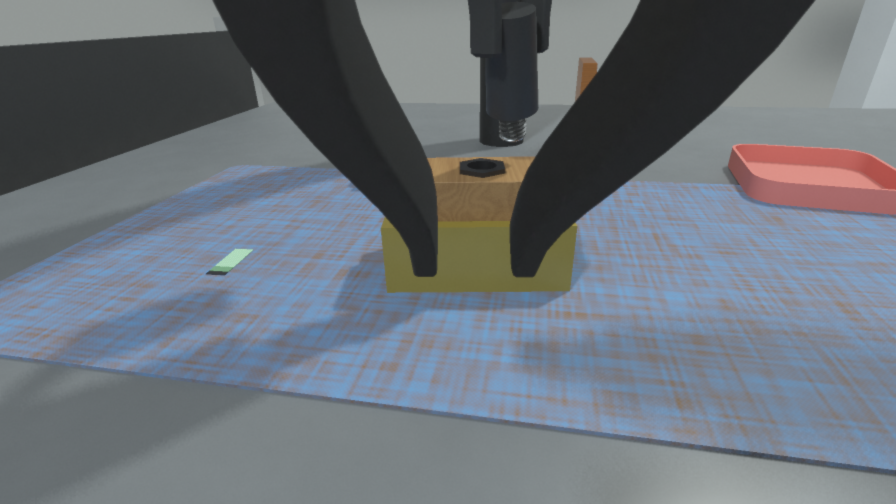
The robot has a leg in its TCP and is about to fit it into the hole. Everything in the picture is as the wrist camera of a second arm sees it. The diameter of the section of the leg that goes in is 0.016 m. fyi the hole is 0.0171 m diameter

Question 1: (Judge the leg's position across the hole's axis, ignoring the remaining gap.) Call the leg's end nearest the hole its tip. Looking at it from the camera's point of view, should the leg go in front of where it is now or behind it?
front
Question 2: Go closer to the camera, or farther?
Closer.
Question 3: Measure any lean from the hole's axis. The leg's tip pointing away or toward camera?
away
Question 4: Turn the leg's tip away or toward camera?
toward
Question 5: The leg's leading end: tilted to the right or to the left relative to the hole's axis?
right
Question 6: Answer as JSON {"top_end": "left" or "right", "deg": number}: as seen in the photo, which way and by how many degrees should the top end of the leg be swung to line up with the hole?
{"top_end": "right", "deg": 4}
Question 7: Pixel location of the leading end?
[512, 135]
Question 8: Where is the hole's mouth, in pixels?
[481, 165]
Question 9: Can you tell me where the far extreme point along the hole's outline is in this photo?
[482, 160]
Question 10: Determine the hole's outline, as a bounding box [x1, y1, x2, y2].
[467, 160, 496, 169]
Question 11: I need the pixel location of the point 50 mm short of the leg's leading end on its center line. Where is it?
[510, 49]
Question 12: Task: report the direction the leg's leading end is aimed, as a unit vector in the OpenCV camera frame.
[0.11, 0.72, 0.69]
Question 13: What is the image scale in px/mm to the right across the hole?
1.8
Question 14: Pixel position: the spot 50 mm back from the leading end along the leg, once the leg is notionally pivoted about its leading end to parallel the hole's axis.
[516, 42]
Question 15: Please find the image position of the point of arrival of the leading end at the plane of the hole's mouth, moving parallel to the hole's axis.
[511, 157]
